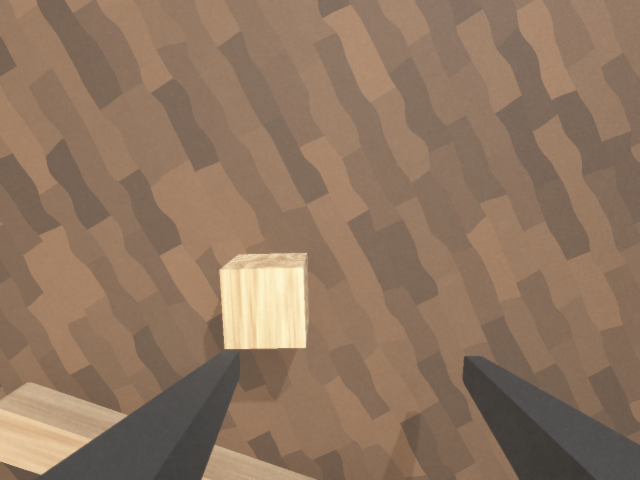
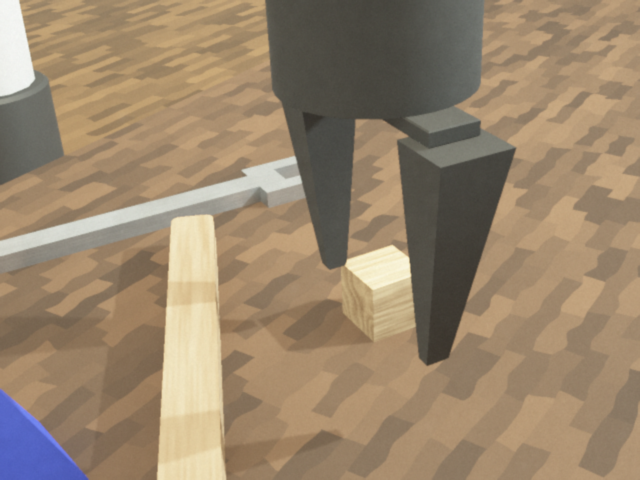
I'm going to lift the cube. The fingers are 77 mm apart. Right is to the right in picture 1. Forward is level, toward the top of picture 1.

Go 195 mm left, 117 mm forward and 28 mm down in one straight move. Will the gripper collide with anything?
Yes
